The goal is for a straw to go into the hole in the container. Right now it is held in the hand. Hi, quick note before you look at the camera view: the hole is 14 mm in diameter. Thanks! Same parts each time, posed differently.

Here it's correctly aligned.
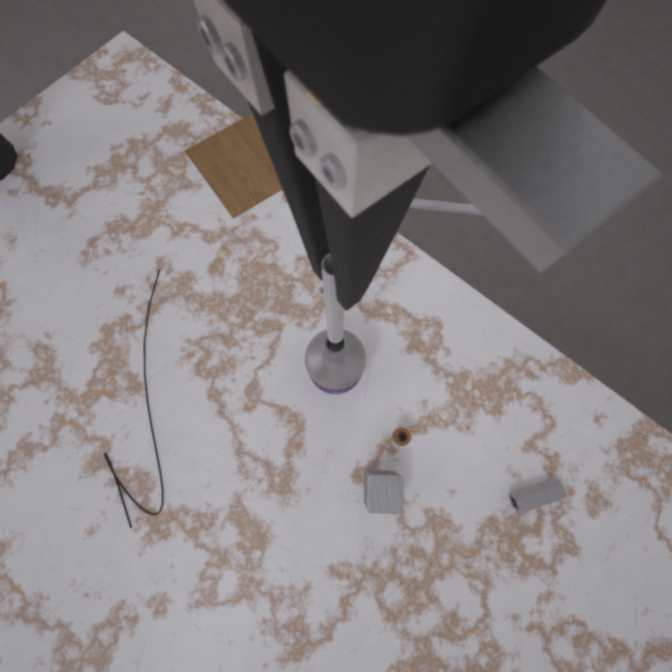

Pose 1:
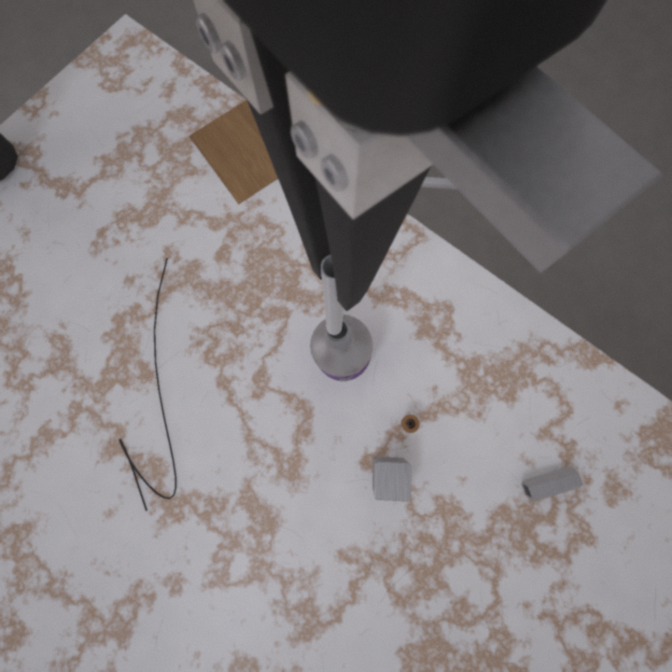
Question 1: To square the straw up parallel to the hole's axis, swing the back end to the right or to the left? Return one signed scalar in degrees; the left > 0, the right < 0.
4
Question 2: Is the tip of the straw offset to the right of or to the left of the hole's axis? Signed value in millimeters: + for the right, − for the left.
-2.0
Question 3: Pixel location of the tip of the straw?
(334, 327)
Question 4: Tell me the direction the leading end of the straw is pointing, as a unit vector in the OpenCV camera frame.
[-0.01, 0.19, 0.98]
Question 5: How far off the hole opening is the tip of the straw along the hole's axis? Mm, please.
Unclear from nearly end-on: probably 1 to 28 mm. A look from the side would settle it.

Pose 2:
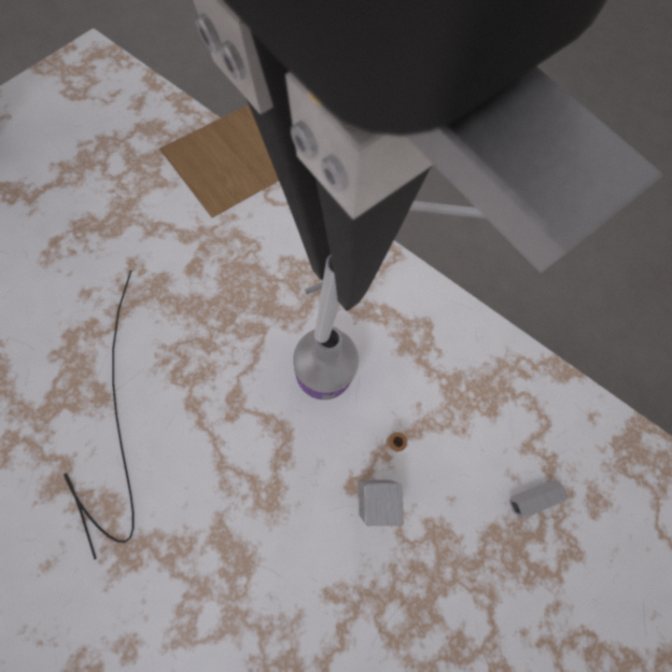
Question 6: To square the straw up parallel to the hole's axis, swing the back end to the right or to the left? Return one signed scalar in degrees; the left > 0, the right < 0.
2
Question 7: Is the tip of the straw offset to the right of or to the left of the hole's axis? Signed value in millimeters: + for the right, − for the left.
-5.4
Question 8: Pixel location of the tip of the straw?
(321, 335)
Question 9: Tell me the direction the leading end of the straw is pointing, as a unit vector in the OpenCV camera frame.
[-0.10, 0.25, 0.96]
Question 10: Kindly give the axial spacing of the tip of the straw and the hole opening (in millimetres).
1.0 mm

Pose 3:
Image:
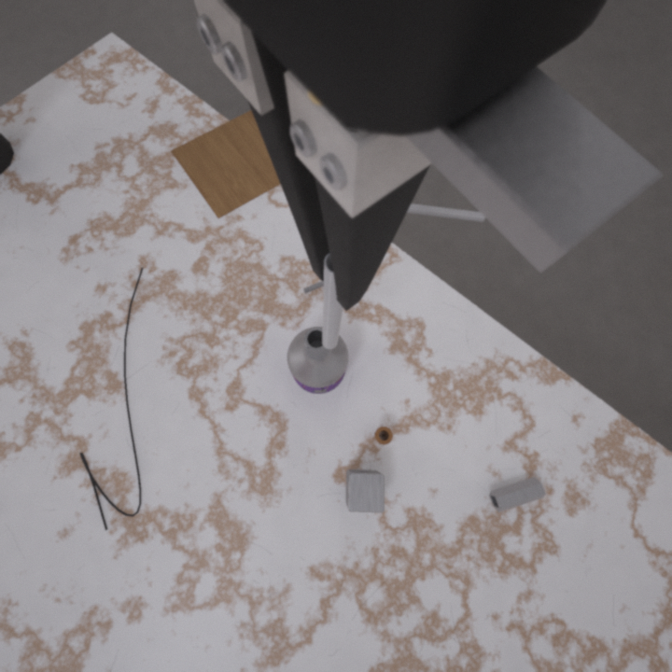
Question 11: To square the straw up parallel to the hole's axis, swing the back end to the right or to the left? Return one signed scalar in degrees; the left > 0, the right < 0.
1
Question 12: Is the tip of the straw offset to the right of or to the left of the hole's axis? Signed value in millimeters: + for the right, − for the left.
9.7
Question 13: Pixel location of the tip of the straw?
(329, 341)
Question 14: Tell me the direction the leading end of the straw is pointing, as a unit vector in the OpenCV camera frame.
[-0.04, 0.30, 0.95]
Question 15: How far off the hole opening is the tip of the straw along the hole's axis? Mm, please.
Unclear at this size: probably 9 to 37 mm. A closer look would settle it.

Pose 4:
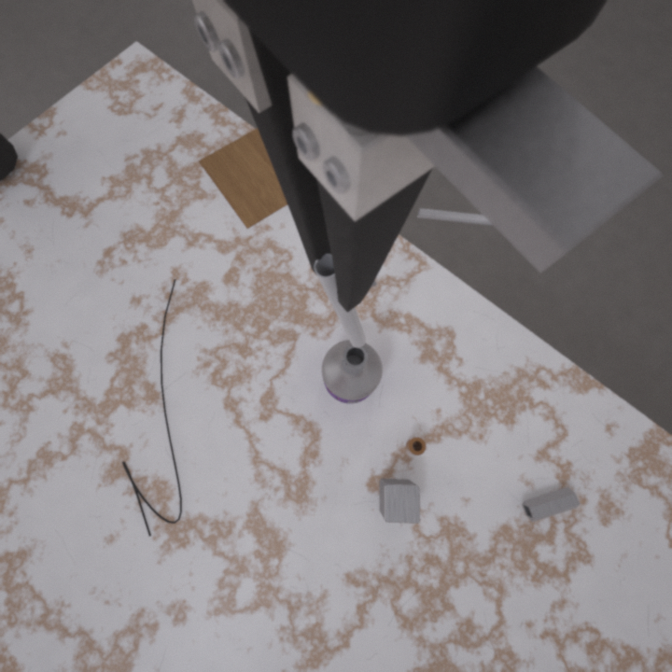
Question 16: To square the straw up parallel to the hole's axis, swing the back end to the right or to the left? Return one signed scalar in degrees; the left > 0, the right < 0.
-10
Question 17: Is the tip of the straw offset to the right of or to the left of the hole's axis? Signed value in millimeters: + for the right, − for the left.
0.4
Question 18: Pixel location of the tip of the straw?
(358, 340)
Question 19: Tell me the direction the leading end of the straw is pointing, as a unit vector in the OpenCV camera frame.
[0.17, 0.28, 0.95]
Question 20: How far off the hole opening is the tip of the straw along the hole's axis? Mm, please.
Unclear from nearly end-on: probably 17 to 45 mm. A look from the side would settle it.

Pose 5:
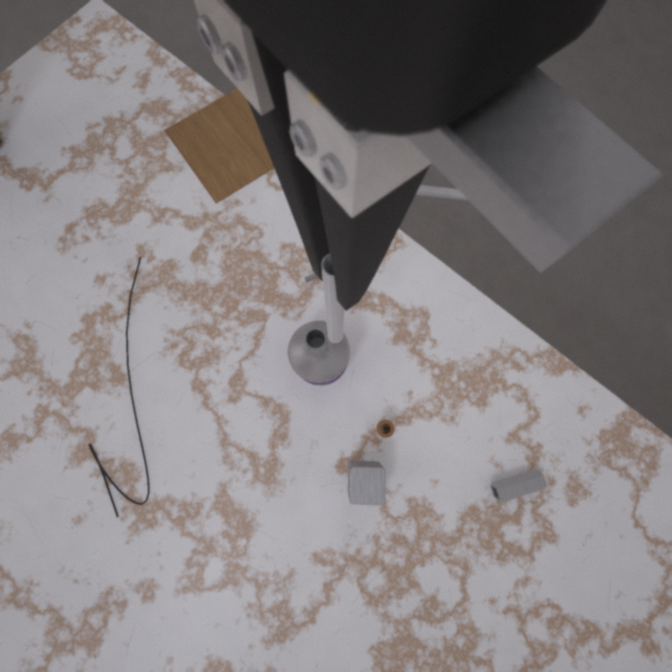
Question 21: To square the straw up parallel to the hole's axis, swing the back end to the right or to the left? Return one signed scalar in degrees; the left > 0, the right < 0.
0
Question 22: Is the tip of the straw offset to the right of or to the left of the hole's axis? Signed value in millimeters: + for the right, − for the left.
14.5
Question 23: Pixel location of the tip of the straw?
(335, 335)
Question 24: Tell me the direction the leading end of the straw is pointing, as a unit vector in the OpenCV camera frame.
[0.00, 0.25, 0.97]
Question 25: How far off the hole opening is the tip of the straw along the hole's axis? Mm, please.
Unclear from nearly end-on: probably 3 to 31 mm. A look from the side would settle it.

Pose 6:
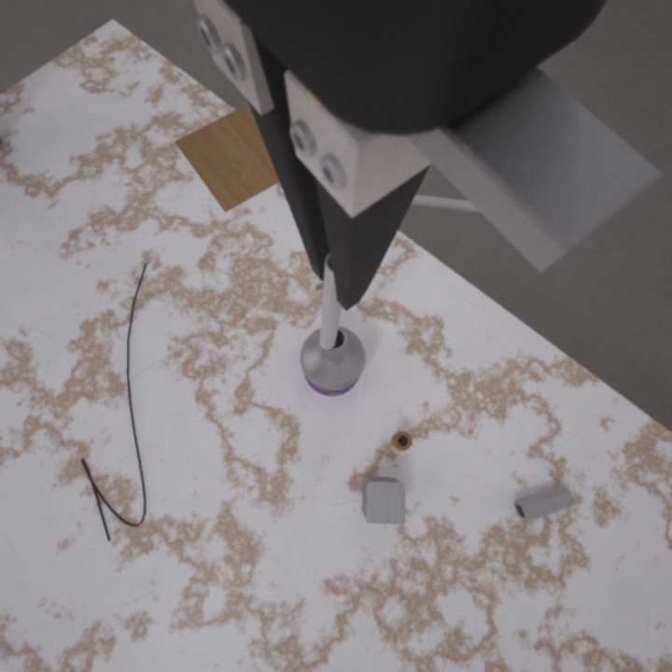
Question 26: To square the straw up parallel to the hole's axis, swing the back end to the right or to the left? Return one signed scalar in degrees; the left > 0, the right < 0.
2
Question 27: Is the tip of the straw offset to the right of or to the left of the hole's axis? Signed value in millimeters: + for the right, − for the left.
-4.8
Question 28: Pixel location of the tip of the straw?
(327, 342)
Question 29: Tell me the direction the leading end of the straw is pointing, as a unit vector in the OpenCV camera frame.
[-0.06, 0.30, 0.95]
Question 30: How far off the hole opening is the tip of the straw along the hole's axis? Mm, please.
Unclear at this size: probably 0 to 17 mm. A closer look would settle it.

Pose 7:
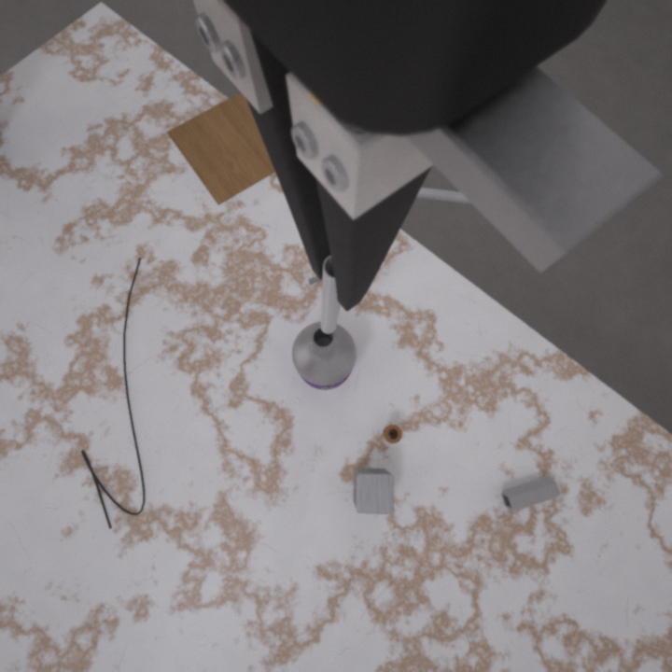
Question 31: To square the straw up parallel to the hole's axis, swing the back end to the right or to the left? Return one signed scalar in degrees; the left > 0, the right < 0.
2
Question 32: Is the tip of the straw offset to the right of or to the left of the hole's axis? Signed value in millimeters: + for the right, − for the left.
3.6
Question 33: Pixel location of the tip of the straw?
(328, 326)
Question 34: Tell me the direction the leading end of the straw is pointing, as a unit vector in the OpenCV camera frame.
[-0.05, 0.19, 0.98]
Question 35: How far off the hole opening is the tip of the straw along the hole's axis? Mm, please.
Unclear from nearly end-on: probably 0 to 20 mm. A look from the side would settle it.
